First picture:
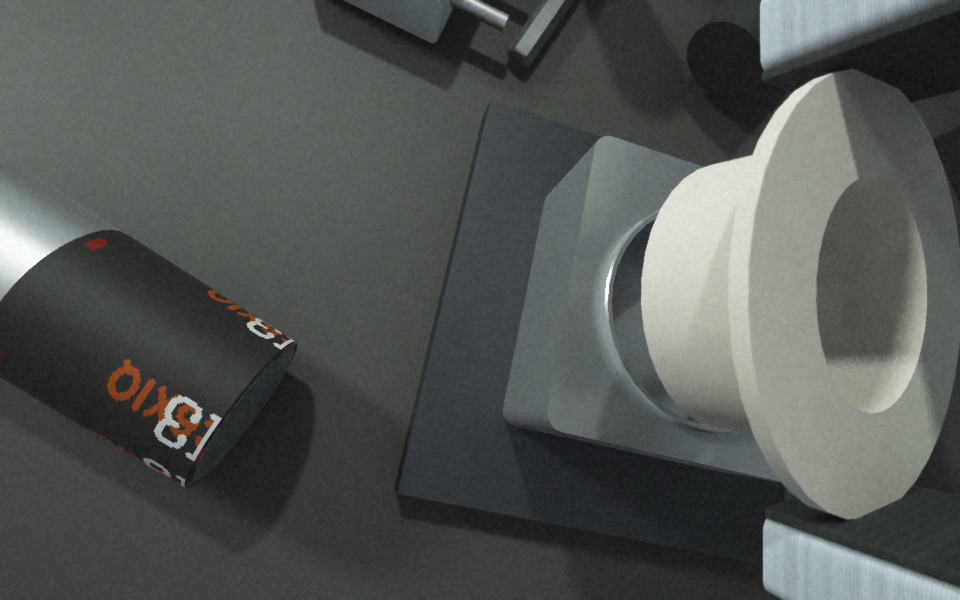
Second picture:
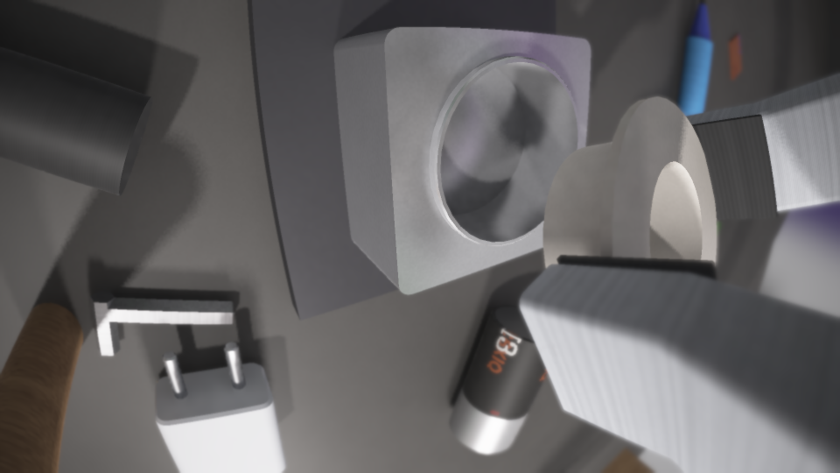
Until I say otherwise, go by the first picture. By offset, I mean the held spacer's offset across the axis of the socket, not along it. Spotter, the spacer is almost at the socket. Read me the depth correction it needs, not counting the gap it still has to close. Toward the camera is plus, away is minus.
-13 mm
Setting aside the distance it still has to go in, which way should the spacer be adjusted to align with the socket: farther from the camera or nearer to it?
Farther
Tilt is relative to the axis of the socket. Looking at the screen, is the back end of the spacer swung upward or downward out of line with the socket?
downward
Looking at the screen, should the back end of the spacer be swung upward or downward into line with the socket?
upward
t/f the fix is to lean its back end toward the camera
true
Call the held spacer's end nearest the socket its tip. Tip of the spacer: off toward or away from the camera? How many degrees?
Toward, 16.3°
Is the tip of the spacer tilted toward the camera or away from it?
toward
